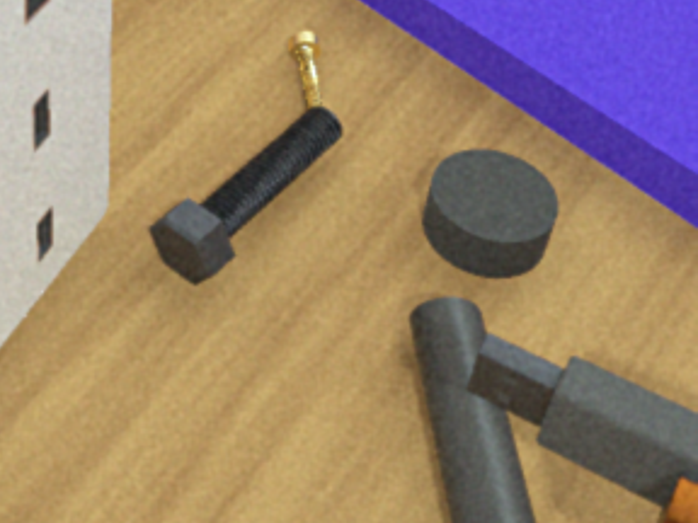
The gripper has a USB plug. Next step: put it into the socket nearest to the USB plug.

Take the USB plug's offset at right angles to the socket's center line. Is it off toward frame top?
No

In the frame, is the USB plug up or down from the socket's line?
It's down from the line in the frame.

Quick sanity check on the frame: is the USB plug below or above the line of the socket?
Below

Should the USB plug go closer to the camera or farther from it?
Closer
